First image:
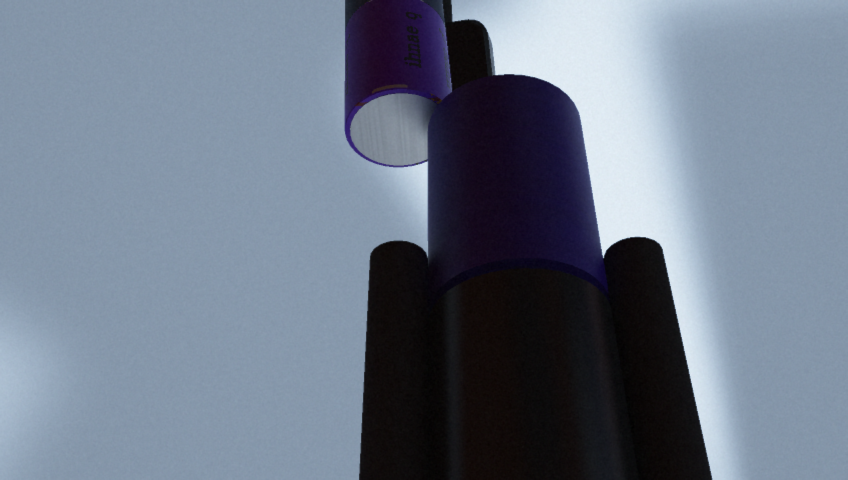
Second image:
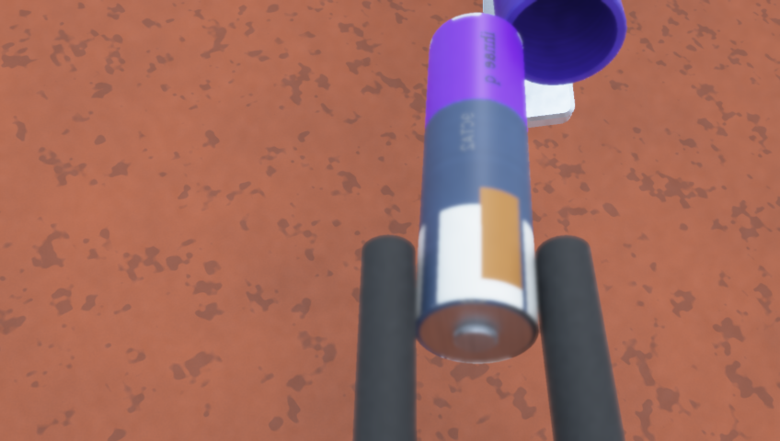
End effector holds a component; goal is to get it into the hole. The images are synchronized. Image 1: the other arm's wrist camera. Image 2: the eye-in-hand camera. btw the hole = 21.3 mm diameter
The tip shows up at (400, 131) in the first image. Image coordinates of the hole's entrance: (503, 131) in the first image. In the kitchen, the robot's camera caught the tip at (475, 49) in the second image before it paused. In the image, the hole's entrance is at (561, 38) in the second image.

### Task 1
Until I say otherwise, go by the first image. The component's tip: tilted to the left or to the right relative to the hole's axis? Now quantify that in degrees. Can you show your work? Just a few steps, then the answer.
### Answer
Tip at (400, 131)
30 mm back along its center line: (394, 16)
If it were straight, that would be at (403, 17)
The difference has a component of 8.6 px to the left
At about 5.39 px/mm, that's 8.6 / 5.39 = 1.6 mm
Its rear end leans asin(1.6 / 30) = 3° that way, so its tip points to the right
=> 3° right
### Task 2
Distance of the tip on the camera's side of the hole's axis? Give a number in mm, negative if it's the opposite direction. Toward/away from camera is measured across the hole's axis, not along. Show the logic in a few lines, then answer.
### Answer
Tip at (400, 131), hole at (503, 131)
Gap along the axis ≈ 1.0 mm
Pushed straight in, it lands at (400, 135)
Its miss has a component of 0.7 px further from the camera
Scale that way ≈ 4.42 px/mm
Offset = 0.7 / 4.42 = 0.2 mm
=> -0.2
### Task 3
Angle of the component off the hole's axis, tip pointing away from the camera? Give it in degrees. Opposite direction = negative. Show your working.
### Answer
Tip at (400, 131)
30 mm back along its center line: (394, 16)
If it were straight, that would be at (403, 17)
The difference has a component of 1.5 px nearer to the camera
At about 4.44 px/mm, that's 1.5 / 4.44 = 0.3 mm
Its rear end leans asin(0.3 / 30) = 1° that way, so its tip points further from the camera
=> 1
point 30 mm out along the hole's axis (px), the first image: (494, 17)
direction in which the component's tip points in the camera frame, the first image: [0.05, 0.78, -0.62]
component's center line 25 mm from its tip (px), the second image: (475, 140)
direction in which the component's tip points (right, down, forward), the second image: [0.07, -0.77, 0.63]
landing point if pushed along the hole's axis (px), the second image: (475, 46)
